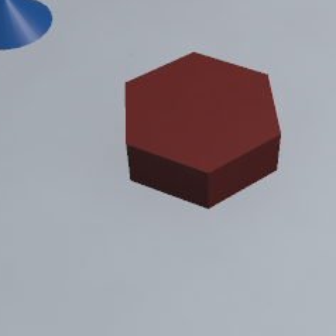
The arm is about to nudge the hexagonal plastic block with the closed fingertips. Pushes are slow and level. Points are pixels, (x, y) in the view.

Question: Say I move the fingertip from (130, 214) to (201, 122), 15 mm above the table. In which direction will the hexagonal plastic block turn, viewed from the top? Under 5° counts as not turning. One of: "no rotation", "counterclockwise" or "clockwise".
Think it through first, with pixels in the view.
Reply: In the view, it goes mostly up.
The center of mass is at (200, 126).
The push's line passes through the center of mass.
Pushing up, through the center of mass, slides it with almost no turn.
Answer: no rotation
